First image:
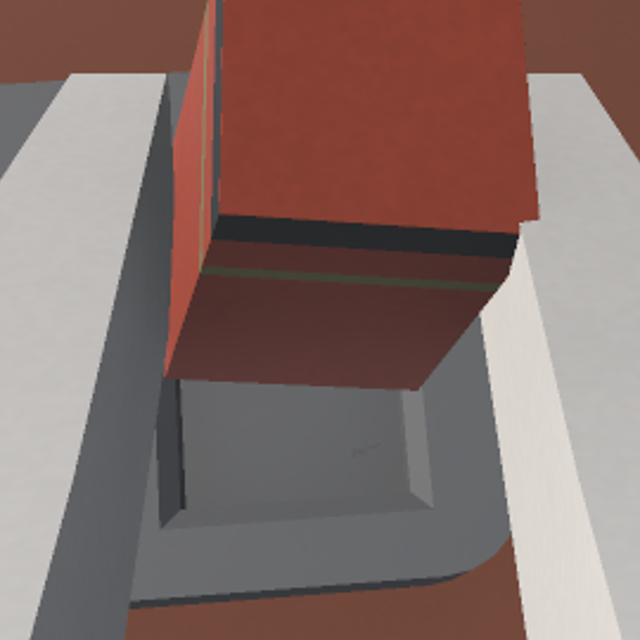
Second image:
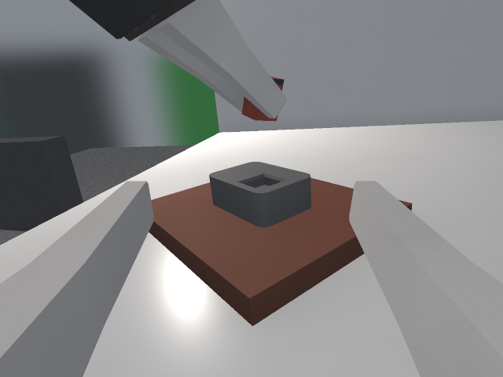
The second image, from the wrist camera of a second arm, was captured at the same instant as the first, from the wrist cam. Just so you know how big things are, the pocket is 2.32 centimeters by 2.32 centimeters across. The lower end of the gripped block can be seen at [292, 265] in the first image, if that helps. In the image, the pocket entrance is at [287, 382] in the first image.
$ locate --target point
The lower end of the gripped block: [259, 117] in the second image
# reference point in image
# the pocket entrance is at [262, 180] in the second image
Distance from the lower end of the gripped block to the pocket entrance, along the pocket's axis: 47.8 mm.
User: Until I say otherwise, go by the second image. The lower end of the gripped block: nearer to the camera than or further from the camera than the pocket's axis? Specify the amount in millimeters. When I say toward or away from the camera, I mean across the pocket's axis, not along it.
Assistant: Nearer, 0.5 mm

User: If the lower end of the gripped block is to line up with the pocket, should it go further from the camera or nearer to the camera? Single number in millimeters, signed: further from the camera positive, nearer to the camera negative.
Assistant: 0.5

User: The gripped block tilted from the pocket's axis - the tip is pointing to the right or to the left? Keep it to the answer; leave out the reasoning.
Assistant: Left

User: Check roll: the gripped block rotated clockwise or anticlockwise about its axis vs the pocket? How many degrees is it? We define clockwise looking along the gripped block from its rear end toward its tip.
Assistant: Clockwise, 4°

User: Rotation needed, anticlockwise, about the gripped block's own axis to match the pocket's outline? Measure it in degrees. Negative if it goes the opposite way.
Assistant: 4
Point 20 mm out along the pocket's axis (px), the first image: [283, 346]
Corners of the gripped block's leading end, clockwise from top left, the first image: [172, 146], [407, 163], [417, 390], [164, 379]
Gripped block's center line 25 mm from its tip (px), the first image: [366, 105]
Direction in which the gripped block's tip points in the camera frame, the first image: [-0.19, 0.46, 0.86]
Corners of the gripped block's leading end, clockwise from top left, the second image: [241, 114], [262, 114], [276, 120], [255, 120]
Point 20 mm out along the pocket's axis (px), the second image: [260, 155]
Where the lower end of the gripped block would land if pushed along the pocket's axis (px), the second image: [264, 180]
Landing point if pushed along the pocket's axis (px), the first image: [300, 373]

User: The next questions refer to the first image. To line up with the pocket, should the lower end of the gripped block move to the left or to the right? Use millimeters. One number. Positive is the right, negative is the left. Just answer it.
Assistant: -1.2

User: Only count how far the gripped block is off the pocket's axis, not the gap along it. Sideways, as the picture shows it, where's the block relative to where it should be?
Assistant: Too far right
